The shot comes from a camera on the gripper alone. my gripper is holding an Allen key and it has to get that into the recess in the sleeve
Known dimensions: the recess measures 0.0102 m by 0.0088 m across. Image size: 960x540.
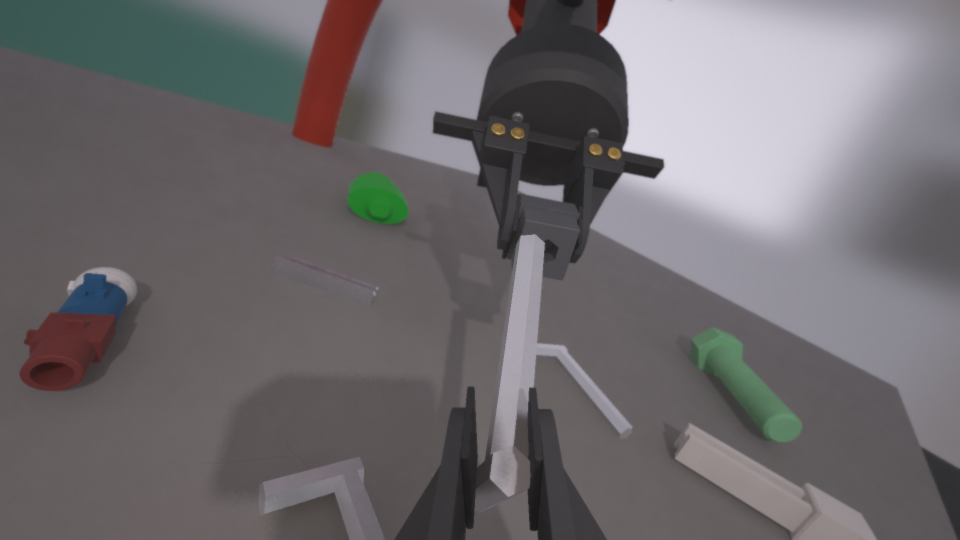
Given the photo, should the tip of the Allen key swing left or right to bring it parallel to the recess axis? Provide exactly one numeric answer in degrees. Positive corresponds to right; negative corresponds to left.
-11
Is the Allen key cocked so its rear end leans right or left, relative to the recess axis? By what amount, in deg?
Left, 11°
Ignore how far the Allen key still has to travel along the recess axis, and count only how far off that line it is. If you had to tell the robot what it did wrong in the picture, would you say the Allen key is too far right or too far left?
I'd say it's too far left.
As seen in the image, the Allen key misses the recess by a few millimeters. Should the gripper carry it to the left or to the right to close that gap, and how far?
To the right, 4.3 mm
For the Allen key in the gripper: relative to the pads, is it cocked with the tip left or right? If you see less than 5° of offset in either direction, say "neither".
Right
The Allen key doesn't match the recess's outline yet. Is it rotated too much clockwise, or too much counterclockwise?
It's rotated too much clockwise.
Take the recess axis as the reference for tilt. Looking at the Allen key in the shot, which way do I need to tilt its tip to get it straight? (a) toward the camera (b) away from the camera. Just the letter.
b
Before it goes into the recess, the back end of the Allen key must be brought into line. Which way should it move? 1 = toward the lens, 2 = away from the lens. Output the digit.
1
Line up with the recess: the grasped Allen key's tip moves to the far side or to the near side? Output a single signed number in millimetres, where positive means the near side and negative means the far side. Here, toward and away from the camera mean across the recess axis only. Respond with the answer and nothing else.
-10.3
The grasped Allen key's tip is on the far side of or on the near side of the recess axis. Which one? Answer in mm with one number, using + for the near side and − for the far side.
10.3
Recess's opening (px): [545, 251]
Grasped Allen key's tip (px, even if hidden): [530, 242]
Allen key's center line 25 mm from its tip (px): [523, 304]
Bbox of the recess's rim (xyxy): [531, 239, 558, 263]
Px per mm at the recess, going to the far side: 2.4
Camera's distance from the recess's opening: 14.2 cm
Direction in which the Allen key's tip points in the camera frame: [0.16, -0.74, 0.65]
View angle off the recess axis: 27°
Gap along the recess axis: 11.9 mm
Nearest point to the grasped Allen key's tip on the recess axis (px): [548, 267]
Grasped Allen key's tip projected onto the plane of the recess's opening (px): [528, 228]
